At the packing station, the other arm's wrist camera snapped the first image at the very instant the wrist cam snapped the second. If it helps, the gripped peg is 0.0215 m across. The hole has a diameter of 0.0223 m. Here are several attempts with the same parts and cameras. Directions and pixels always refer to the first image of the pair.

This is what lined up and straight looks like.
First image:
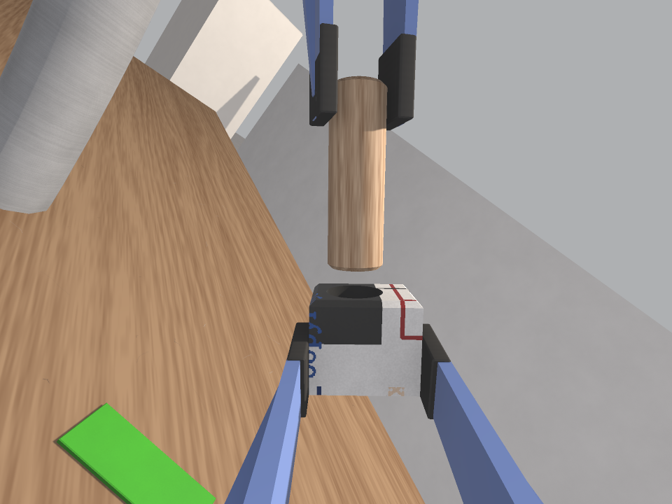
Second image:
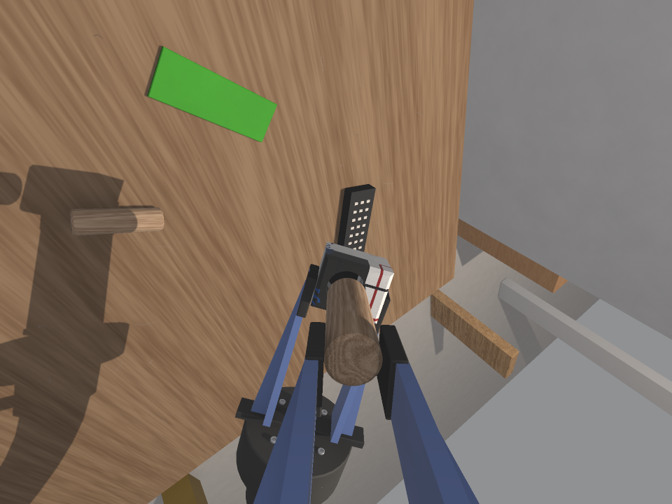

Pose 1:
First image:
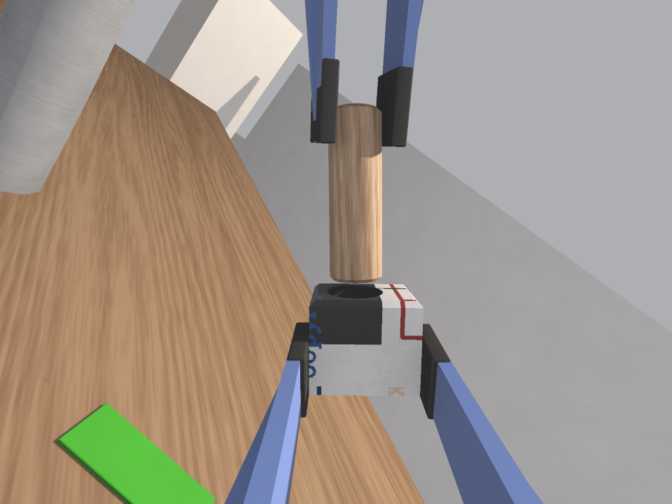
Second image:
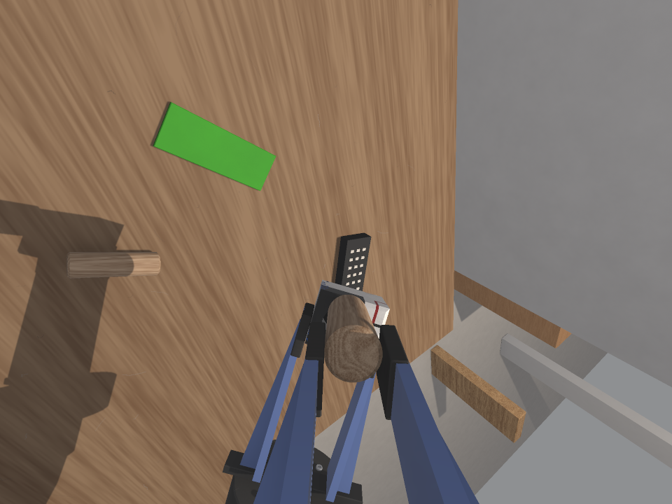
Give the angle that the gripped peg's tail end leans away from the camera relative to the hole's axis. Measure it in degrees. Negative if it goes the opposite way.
1.2

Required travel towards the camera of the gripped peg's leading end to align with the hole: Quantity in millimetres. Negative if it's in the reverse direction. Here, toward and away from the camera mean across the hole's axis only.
8.7

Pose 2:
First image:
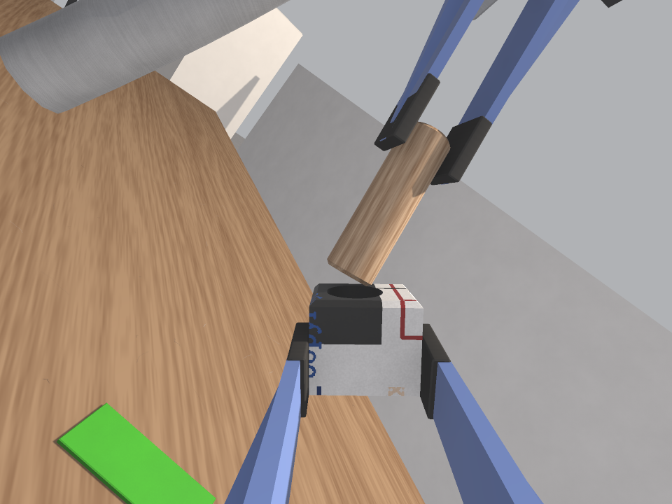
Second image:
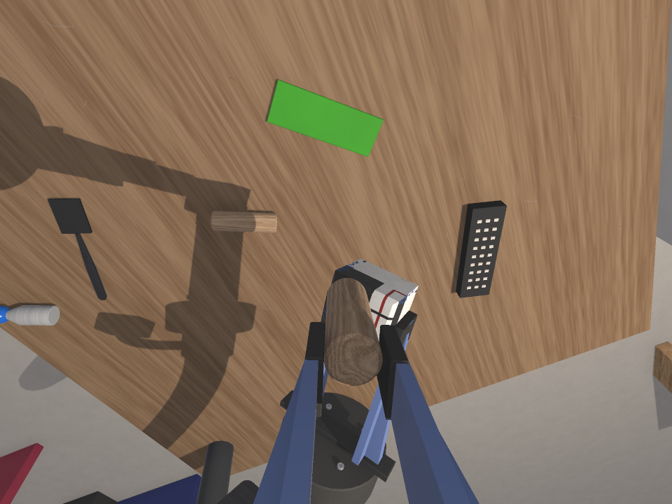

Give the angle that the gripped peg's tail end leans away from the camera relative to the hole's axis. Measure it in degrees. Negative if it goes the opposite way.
9.6

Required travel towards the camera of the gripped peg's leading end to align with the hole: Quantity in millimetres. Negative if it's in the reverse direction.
9.1

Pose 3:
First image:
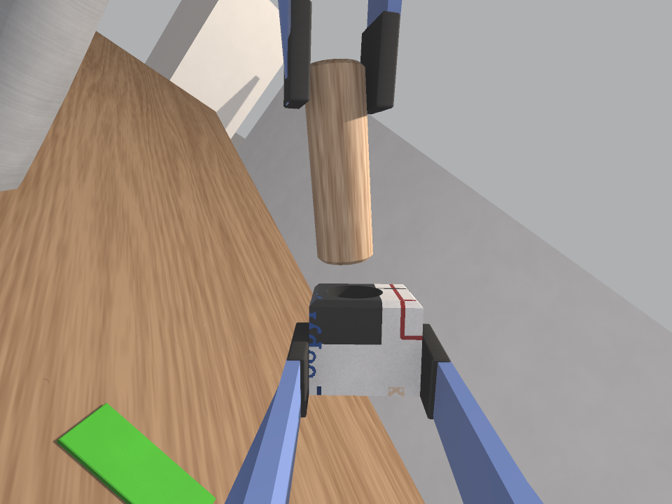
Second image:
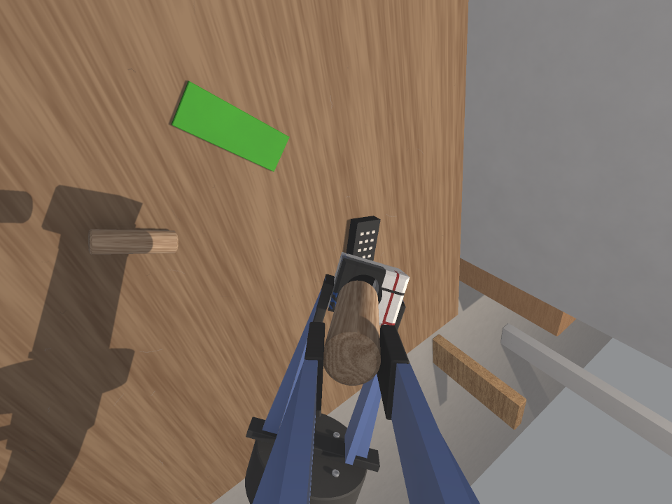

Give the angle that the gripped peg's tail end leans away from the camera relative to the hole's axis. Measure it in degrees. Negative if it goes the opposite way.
-7.8

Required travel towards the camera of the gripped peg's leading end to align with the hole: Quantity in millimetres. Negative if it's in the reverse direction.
-1.1

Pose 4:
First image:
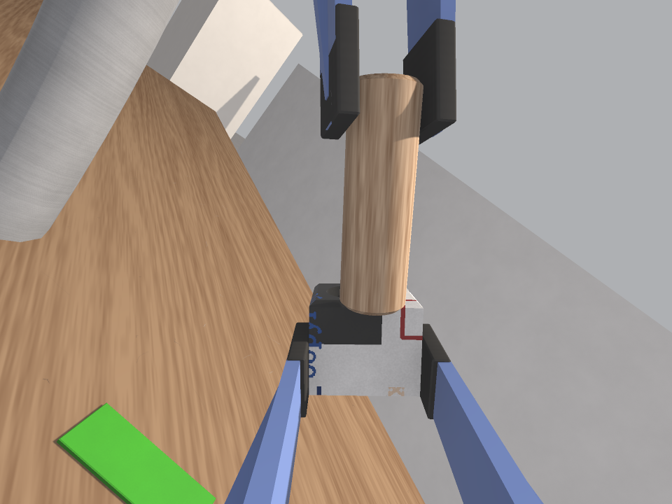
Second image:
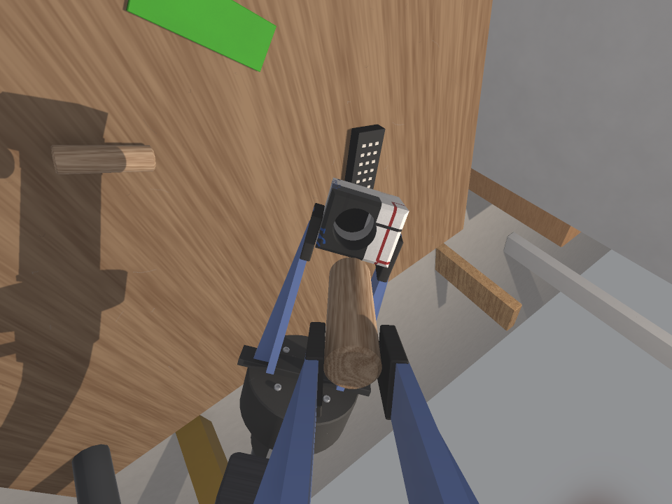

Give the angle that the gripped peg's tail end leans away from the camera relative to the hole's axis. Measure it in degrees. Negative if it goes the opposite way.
-6.8

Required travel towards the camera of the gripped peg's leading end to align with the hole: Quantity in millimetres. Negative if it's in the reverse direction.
-23.2

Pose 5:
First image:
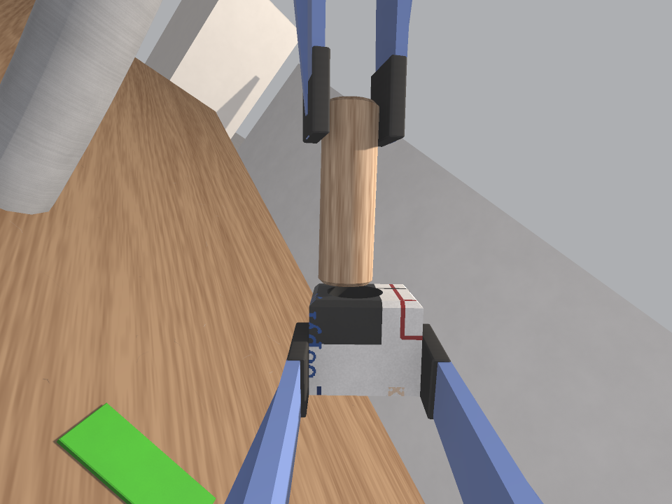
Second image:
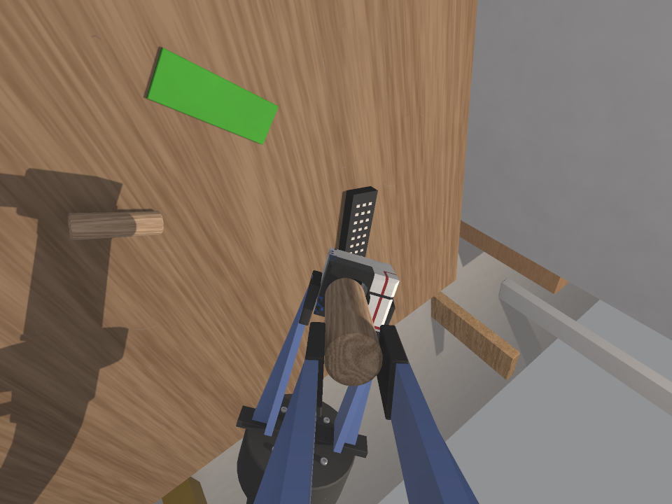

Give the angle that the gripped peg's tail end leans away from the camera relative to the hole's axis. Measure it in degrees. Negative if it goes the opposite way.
0.4

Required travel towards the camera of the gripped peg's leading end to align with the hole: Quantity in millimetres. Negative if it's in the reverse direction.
1.2
